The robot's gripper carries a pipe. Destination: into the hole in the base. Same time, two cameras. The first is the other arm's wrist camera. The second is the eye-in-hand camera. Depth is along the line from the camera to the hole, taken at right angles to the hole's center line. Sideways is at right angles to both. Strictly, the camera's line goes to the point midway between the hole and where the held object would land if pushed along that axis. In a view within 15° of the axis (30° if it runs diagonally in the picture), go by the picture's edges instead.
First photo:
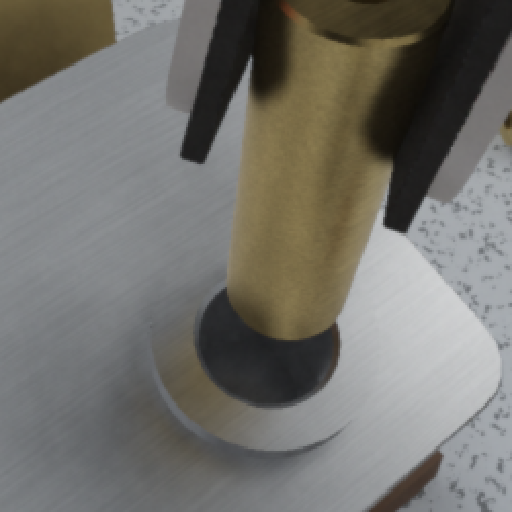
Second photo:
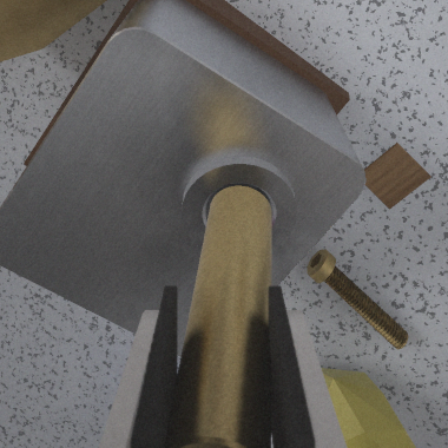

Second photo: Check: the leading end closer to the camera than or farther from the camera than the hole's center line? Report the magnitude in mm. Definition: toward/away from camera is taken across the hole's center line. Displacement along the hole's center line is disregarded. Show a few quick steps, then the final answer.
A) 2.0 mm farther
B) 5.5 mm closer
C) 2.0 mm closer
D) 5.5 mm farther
The second photo: leading end at [240, 212], hole at [239, 214]
The first photo: leading end at [287, 284], hole at [267, 336]
Let g be the gap along the axis, d the offset away from the second photo's camera, and s the offset to the right in the second photo
s ≈ 0.4 mm
In the second photo it looks -0.4 mm out along the axis: 0.63 g + 0.78 d = -0.4
In the first photo it looks 7.6 mm out along the axis: 0.42 g - 0.89 d + 0.18 s = 7.6
Solving: g = 6.2 mm, d = -5.5 mm
=> B
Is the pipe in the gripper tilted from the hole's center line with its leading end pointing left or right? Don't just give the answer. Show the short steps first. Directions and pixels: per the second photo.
Leading end at [240, 212]
50 mm back along its center line: [220, 422]
If it were straight, that would be at [252, 423]
The difference has a component of 31.9 px left
At about 6.22 px/mm, that's 31.9 / 6.22 = 5.1 mm
Its tail end leans asin(5.1 / 50) = 6° that way, so its leading end points right
=> Right
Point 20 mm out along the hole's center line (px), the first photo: [298, 273]
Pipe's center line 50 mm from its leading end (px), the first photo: [347, 31]
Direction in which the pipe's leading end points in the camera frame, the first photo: [-0.16, 0.40, 0.90]
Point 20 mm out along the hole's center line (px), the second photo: [242, 271]
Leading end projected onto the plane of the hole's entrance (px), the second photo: [239, 197]
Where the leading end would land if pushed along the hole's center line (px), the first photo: [278, 302]
